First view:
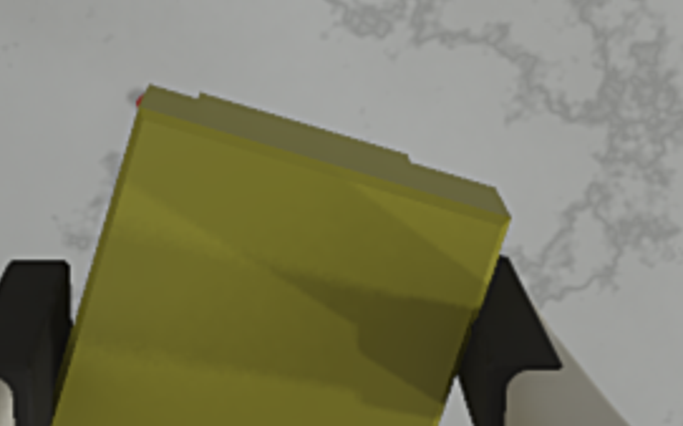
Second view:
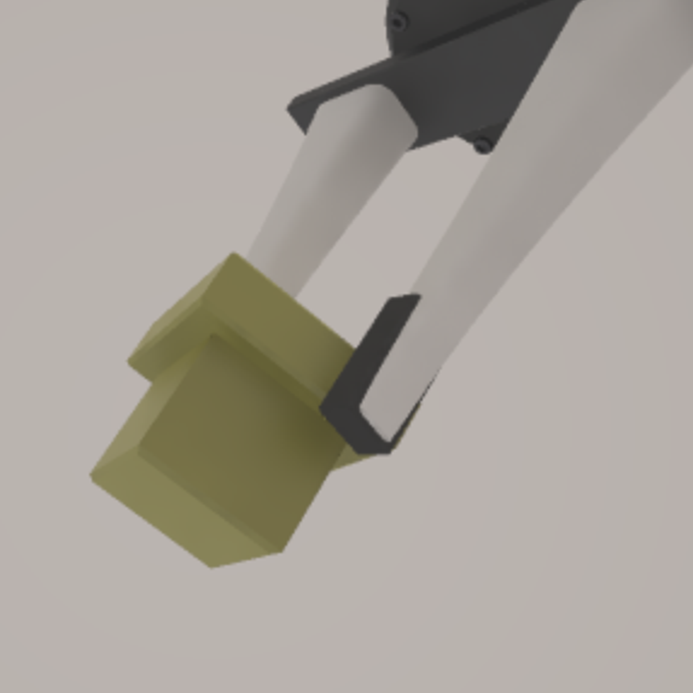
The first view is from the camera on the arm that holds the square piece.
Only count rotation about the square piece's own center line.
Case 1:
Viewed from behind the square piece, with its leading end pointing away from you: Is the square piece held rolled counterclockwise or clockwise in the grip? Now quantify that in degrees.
Clockwise, 17 degrees
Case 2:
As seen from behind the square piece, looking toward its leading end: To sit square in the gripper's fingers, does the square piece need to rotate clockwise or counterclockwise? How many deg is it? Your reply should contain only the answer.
Counterclockwise, 17 degrees
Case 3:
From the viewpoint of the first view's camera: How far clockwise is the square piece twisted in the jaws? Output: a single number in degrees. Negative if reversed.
17
